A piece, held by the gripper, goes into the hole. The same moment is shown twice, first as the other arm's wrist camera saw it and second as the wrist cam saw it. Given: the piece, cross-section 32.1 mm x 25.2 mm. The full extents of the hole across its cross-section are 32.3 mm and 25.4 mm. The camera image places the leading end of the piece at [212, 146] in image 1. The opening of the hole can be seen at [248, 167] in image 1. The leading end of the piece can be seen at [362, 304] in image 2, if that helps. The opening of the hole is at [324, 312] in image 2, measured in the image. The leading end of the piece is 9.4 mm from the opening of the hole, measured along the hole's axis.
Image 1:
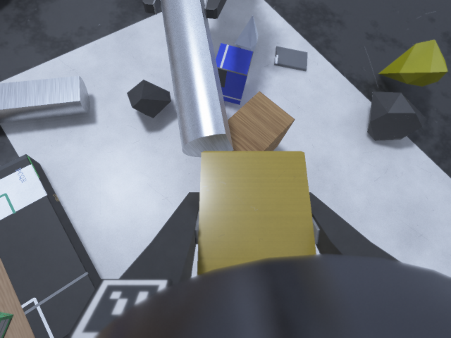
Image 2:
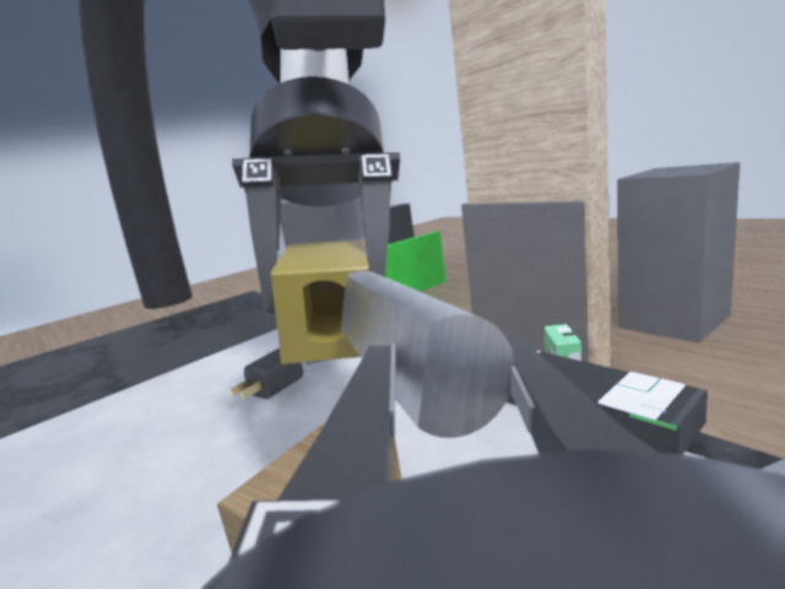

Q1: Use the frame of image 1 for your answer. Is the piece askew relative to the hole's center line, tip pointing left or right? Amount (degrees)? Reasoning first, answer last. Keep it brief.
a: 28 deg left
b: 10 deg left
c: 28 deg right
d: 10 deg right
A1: Tip at [212, 146]
50 mm back along its center line: [198, 65]
If it were straight, that would be at [214, 69]
The difference has a component of 15.0 px left
At about 1.72 px/mm, that's 15.0 / 1.72 = 8.7 mm
Its tail end leans asin(8.7 / 50) = 10° that way, so its tip points right
Answer: d

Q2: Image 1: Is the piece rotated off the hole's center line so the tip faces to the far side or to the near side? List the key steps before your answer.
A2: Tip at [212, 146]
50 mm back along its center line: [198, 65]
If it were straight, that would be at [214, 69]
The difference has a component of 6.5 px to the near side
At about 1.24 px/mm, that's 6.5 / 1.24 = 5.2 mm
Its tail end leans asin(5.2 / 50) = 6° that way, so its tip points to the far side
Answer: far side

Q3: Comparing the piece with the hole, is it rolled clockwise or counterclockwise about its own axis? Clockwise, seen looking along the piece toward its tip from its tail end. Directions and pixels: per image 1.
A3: clockwise

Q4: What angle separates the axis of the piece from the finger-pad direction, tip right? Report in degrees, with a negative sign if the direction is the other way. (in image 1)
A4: 17

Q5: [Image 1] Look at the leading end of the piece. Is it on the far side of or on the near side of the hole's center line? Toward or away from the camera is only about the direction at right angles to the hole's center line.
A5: near side

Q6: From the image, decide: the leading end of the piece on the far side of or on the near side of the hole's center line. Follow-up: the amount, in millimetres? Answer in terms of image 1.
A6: near side, 5.5 mm

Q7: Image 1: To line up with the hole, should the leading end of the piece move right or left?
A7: right

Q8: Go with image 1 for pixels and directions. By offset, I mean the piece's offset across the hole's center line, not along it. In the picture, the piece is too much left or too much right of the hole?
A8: Too much left
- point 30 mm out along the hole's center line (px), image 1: [247, 117]
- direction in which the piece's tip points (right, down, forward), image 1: [0.18, 0.95, -0.25]
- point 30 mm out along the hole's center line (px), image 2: [322, 332]
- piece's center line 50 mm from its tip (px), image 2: [392, 327]
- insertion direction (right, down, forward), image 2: [-0.11, -0.26, 0.96]
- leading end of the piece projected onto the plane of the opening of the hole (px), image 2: [361, 299]
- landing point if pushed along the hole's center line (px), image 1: [212, 163]

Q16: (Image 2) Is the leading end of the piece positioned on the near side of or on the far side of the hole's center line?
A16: near side

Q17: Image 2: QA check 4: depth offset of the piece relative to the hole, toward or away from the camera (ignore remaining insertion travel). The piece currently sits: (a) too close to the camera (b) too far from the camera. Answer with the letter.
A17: a
